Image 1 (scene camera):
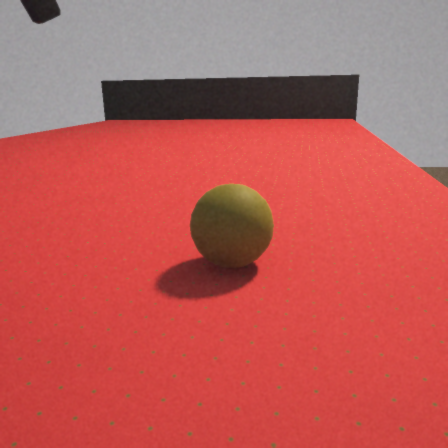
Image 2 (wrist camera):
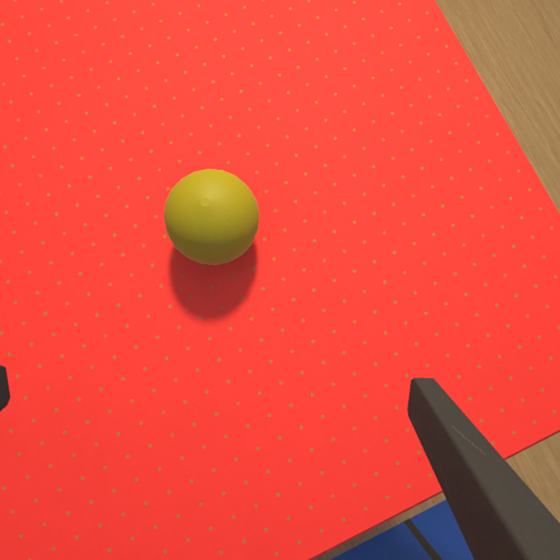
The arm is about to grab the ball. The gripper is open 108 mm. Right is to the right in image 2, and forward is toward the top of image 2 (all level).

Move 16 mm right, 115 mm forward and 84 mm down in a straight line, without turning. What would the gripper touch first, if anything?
Nothing
